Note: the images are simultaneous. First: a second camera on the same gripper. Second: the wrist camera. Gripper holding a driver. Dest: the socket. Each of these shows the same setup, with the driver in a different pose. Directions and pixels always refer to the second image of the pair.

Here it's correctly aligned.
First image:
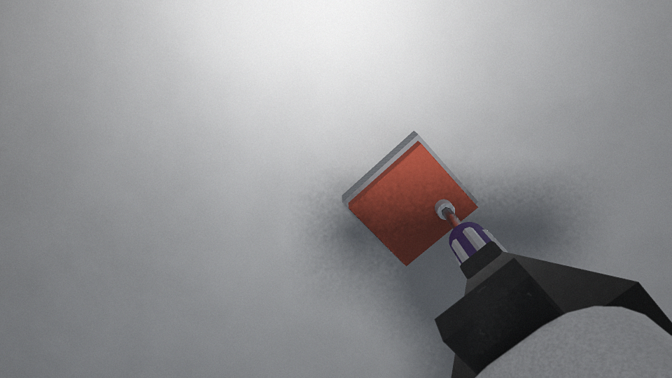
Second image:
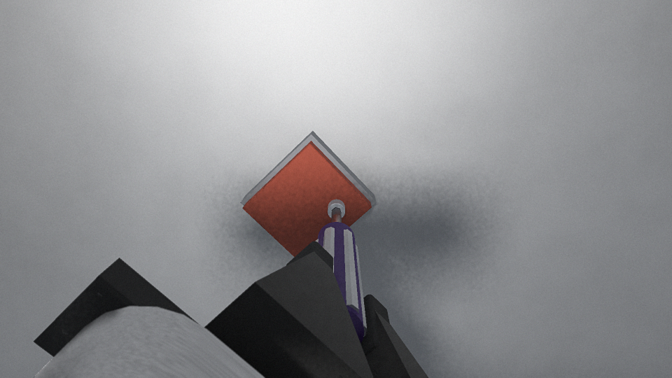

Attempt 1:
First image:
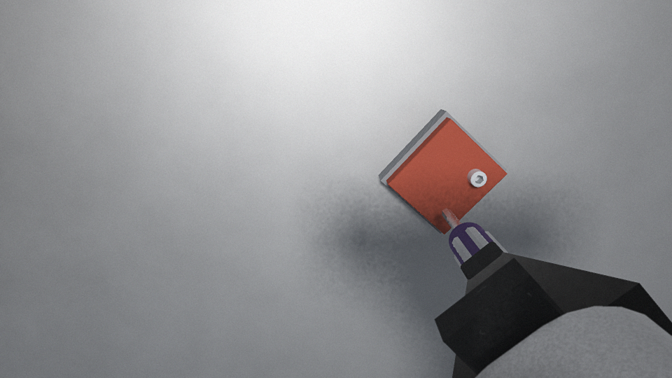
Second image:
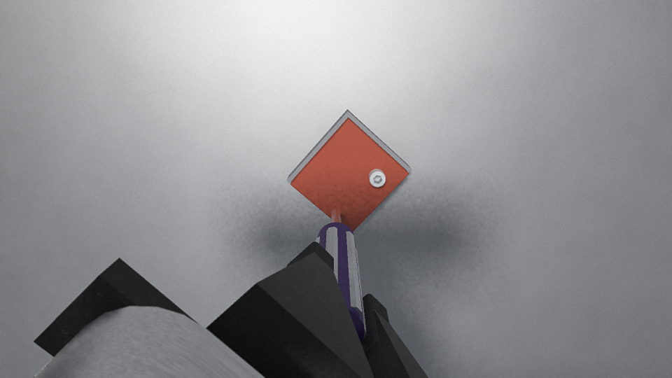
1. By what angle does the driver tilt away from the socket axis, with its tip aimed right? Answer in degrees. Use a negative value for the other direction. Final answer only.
0

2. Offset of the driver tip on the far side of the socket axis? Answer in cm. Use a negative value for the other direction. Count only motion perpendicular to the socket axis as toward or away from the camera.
+0.67

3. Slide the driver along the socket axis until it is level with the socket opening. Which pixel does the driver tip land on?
[336, 199]

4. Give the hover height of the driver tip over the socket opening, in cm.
2.13 cm
